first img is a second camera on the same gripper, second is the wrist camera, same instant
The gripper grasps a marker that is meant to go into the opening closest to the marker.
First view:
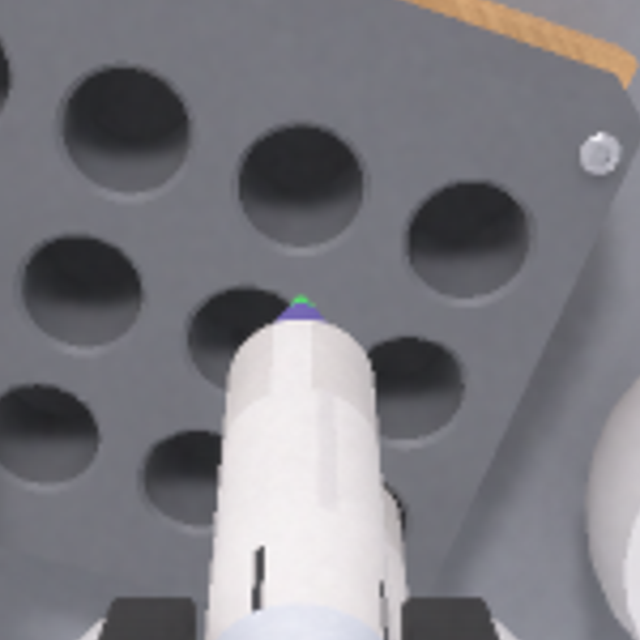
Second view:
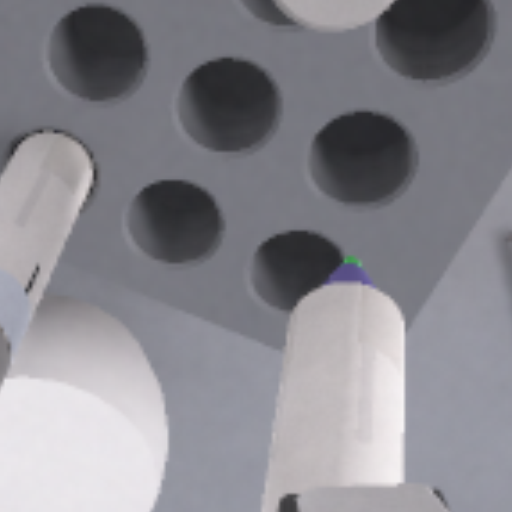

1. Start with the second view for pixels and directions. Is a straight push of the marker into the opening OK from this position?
Yes. It's lined up and straight, so slide it straight in.
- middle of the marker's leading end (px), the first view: [301, 302]
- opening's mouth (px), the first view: [301, 190]
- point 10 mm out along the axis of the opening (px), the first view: [301, 215]
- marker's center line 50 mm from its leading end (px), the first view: [300, 503]
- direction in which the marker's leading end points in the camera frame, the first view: [0.00, -0.56, 0.83]
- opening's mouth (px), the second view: [359, 161]
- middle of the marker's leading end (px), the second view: [351, 260]
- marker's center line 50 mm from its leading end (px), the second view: [338, 428]
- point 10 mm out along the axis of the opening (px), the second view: [357, 183]
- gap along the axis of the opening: 40.1 mm
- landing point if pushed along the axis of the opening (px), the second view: [359, 161]
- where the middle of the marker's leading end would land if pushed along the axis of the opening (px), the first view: [301, 190]
